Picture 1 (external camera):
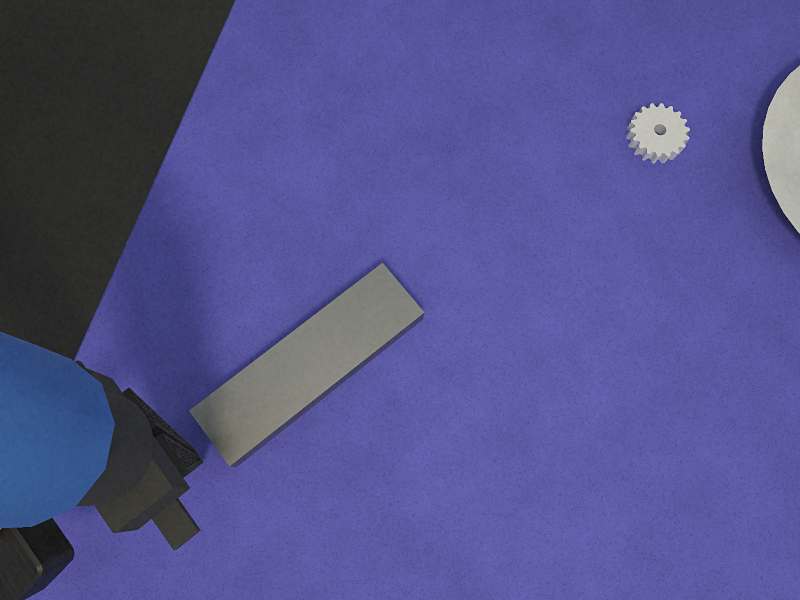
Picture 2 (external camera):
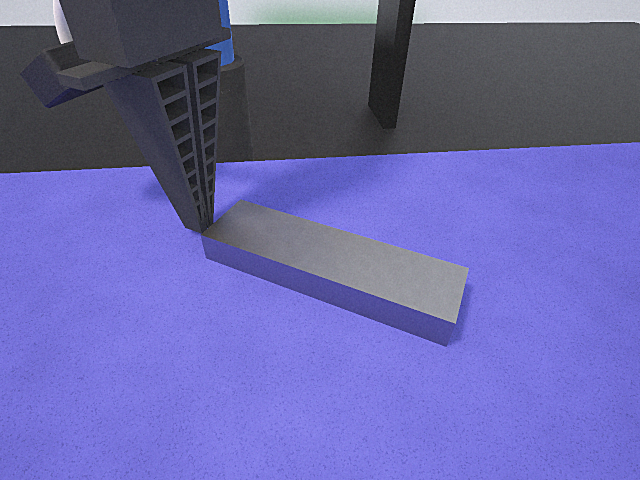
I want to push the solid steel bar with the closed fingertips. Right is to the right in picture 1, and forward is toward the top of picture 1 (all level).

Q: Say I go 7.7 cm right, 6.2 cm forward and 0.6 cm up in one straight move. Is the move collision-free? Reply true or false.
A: false
